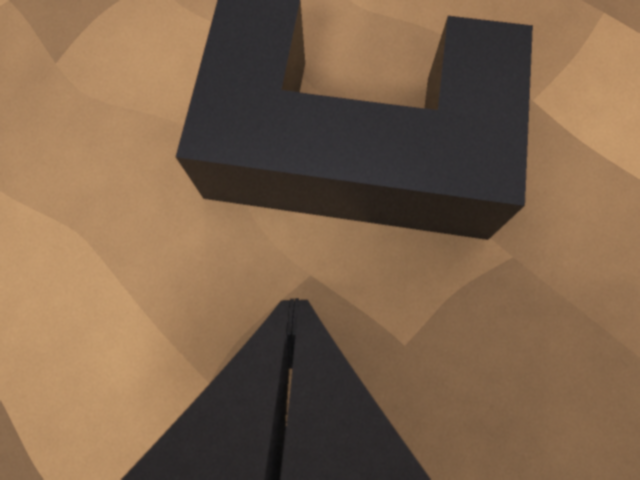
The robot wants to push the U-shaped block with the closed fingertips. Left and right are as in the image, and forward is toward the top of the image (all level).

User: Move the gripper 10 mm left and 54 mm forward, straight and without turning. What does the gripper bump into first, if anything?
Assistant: The U-shaped block
